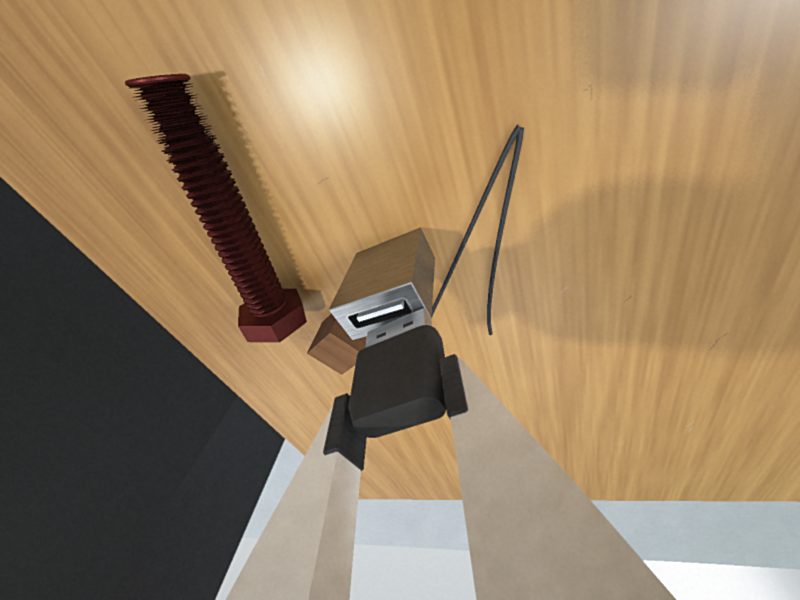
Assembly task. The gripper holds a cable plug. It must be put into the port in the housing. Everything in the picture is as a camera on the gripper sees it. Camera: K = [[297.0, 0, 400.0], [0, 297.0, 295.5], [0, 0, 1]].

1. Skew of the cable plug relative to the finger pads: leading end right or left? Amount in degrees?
0°

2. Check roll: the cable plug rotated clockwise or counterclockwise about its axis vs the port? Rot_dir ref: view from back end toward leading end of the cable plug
Counterclockwise

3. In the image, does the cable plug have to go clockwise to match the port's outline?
Yes.

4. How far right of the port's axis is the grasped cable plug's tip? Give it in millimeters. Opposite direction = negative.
8.2

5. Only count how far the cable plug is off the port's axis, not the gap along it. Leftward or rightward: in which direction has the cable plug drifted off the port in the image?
Rightward

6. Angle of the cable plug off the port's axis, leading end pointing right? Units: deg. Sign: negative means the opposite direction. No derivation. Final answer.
-6

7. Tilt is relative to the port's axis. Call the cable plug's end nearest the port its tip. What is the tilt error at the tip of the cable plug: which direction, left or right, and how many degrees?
Left, 6°

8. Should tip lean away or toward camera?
toward

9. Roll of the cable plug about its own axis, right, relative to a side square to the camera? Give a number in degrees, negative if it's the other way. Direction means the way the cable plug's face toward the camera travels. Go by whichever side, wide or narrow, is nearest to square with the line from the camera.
-29

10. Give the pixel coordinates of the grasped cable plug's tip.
(398, 325)

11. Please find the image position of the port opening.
(378, 314)

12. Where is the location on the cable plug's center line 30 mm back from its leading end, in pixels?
(398, 393)

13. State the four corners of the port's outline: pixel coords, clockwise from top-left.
(346, 316), (404, 298), (412, 312), (356, 329)

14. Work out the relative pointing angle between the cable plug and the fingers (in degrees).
0°

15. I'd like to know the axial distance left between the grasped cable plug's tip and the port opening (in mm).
3.1 mm

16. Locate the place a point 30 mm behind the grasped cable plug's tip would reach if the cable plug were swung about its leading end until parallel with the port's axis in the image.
(385, 396)

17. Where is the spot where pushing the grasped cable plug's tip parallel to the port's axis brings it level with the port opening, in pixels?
(399, 320)
